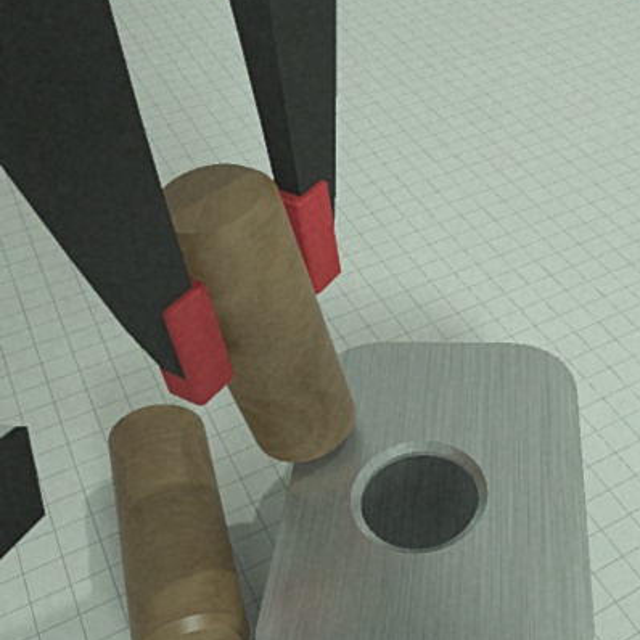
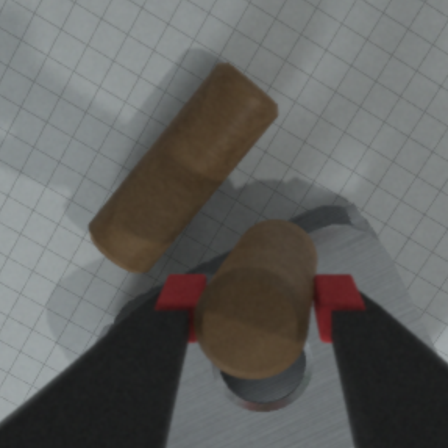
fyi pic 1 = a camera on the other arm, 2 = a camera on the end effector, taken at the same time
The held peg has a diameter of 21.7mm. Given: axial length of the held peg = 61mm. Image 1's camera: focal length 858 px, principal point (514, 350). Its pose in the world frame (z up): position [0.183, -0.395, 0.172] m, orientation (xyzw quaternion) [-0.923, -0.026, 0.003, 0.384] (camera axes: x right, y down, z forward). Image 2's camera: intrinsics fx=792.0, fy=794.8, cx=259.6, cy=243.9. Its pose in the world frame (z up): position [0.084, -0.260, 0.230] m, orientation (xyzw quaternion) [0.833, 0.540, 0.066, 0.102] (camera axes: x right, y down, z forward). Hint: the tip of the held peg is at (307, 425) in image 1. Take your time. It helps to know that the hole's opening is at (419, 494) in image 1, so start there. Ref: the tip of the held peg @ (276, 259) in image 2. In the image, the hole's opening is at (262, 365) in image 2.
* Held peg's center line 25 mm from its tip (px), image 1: (273, 347)
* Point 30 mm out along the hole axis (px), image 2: (262, 415)
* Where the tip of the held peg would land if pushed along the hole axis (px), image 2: (276, 258)
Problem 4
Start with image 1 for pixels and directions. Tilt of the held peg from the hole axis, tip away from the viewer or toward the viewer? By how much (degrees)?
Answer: Away, 2°
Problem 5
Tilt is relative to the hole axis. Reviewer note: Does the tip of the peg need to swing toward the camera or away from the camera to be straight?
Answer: The tip needs to swing 2° toward the camera.
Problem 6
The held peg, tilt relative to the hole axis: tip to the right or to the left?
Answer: Right
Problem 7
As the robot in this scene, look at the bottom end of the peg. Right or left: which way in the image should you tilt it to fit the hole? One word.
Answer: left
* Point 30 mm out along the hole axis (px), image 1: (408, 393)
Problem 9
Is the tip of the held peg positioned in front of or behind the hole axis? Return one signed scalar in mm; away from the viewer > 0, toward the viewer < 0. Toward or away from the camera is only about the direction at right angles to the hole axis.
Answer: 22.7
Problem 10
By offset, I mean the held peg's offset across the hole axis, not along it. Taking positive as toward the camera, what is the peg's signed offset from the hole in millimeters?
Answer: -22.7 mm
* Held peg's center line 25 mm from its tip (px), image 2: (267, 281)
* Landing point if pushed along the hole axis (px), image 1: (308, 428)
